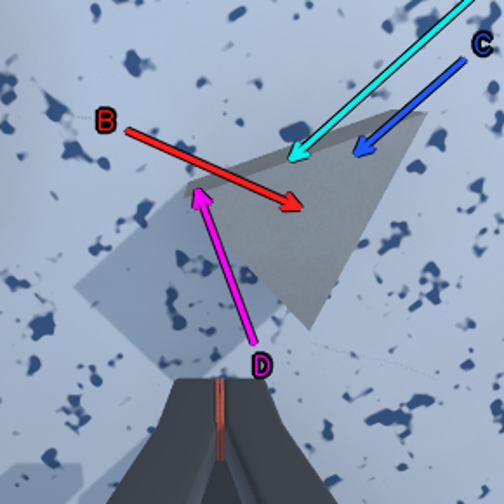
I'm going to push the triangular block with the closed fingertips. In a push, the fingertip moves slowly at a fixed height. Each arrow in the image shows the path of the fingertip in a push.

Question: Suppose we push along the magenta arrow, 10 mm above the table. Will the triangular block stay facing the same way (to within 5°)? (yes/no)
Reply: no
